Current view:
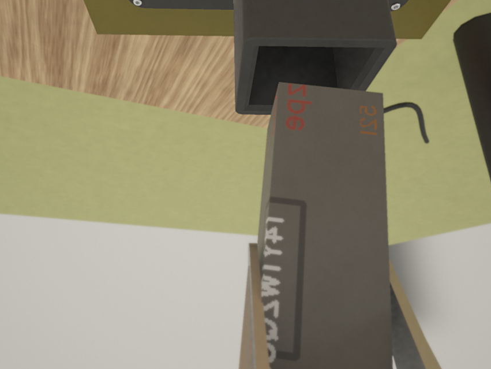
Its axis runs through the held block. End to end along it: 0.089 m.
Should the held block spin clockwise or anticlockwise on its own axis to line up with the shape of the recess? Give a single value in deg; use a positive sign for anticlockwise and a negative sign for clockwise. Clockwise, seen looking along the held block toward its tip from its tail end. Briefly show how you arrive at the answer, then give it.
Across its tip, its midline runs from [272, 107] to [365, 117]
Matched to the recess, that would run from [272, 107] to [364, 118]
So it's rolled about 1° anticlockwise
So: -1

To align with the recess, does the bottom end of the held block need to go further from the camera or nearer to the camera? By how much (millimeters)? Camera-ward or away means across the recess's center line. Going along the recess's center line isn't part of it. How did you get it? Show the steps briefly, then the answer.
Tip at [318, 112], recess at [305, 83]
Gap along the axis ≈ 17.6 mm
Pushed straight in, it lands at [314, 72]
Its miss has a component of 10.1 px nearer to the camera
Scale that way ≈ 1.42 px/mm
Offset = 10.1 / 1.42 = 7.1 mm
So: 7.1 mm further

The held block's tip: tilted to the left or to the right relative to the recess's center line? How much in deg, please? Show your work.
Tip at [318, 112]
50 mm back along its center line: [313, 250]
If it were straight, that would be at [332, 252]
The difference has a component of 18.8 px to the left
At about 3.25 px/mm, that's 18.8 / 3.25 = 5.8 mm
Its tail end leans asin(5.8 / 50) = 7° that way, so its tip points to the right
So: 7° right

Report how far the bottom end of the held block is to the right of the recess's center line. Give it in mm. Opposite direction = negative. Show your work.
Tip at [318, 112], recess at [305, 83]
Gap along the axis ≈ 17.6 mm
Pushed straight in, it lands at [314, 72]
Its miss has a component of 10.4 px to the right
Scale that way ≈ 2.65 px/mm
Offset = 10.4 / 2.65 = 3.9 mm
So: 3.9

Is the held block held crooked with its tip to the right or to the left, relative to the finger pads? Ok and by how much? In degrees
7° right

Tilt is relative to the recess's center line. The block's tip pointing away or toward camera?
away
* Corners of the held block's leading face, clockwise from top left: [278, 81], [383, 92], [350, 138], [267, 128]
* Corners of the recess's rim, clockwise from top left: [259, 49], [376, 51], [340, 109], [248, 108]
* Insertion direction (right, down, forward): [0.00, -0.93, 0.36]
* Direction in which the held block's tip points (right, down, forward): [0.12, -0.92, 0.37]
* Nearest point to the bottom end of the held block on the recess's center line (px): [308, 122]
